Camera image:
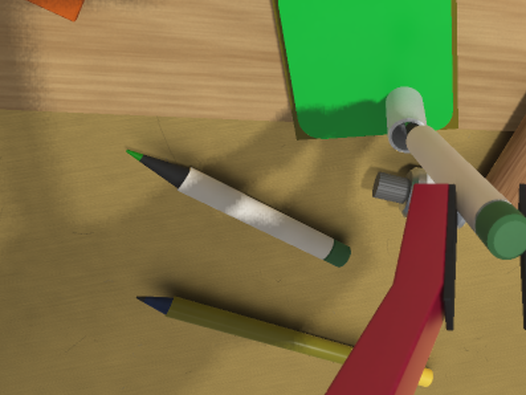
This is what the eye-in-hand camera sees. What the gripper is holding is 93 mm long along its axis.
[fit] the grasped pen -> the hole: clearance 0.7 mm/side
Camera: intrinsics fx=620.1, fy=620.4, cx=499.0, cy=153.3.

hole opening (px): (408, 136)
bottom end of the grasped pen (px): (406, 123)
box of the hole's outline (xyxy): [391, 122, 424, 150]
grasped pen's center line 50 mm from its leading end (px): (449, 171)
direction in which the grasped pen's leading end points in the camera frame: [-0.36, -0.29, 0.89]
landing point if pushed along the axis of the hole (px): (406, 120)
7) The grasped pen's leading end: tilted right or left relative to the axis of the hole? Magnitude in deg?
left, 11°
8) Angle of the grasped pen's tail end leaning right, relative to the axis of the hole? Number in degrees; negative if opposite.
+11
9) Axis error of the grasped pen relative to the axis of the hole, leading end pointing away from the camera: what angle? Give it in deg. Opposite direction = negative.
+14
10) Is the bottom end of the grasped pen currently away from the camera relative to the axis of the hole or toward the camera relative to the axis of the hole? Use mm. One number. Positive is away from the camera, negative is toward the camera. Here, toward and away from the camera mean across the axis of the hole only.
-6.1
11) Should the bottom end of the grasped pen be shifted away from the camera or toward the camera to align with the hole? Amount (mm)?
away, 6.1 mm
